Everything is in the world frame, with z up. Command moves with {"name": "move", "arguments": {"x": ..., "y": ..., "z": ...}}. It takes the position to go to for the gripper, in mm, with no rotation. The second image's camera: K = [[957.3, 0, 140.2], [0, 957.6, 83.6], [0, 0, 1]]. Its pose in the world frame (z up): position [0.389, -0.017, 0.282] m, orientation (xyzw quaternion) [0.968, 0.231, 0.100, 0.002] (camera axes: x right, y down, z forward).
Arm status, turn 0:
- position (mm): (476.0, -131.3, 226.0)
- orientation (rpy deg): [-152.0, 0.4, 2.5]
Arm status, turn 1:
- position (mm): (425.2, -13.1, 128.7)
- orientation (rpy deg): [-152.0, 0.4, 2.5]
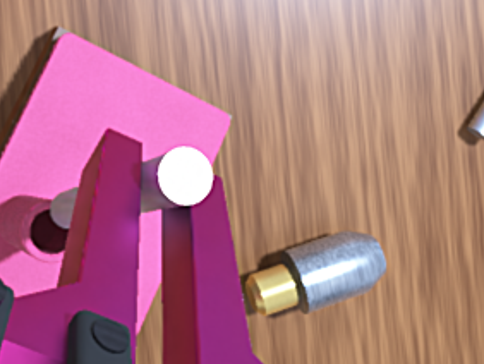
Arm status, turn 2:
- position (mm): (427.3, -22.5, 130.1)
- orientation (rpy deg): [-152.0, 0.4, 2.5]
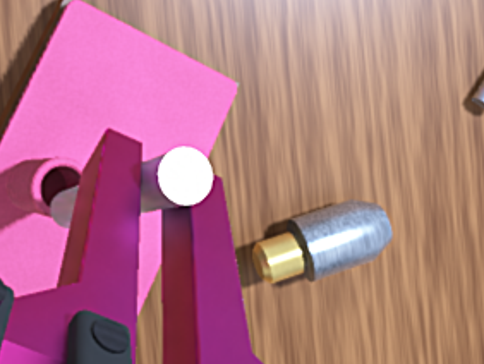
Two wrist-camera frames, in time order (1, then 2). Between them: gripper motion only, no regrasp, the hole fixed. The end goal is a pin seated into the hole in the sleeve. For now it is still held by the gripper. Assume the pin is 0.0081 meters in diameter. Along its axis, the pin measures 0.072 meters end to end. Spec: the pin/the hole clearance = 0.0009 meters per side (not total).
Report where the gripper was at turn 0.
(476.0, -131.3, 226.0)
